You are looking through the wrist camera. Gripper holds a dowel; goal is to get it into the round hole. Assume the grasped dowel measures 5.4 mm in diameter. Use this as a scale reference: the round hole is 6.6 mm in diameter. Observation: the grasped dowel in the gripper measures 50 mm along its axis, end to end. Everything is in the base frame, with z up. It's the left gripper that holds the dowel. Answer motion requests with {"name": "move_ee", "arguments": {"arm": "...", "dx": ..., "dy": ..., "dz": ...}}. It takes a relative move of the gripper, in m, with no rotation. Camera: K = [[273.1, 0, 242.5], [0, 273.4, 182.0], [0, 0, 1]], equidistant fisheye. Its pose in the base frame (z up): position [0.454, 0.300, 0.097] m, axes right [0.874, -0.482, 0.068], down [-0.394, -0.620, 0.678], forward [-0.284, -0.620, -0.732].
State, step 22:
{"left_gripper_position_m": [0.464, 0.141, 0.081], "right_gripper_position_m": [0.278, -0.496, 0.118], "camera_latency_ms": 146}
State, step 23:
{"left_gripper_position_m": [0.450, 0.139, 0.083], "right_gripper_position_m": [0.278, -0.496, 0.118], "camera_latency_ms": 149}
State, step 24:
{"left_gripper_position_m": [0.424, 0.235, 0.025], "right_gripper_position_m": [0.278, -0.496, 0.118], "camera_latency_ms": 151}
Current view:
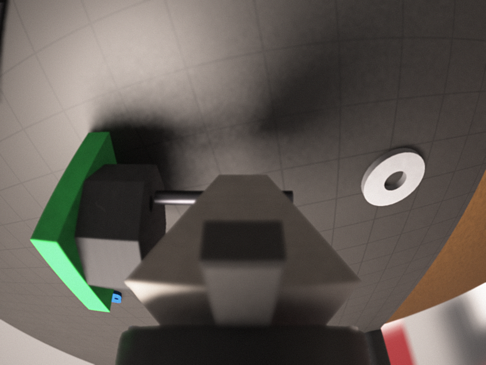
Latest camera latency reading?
151 ms
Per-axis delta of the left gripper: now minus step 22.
[-0.040, 0.094, -0.056]
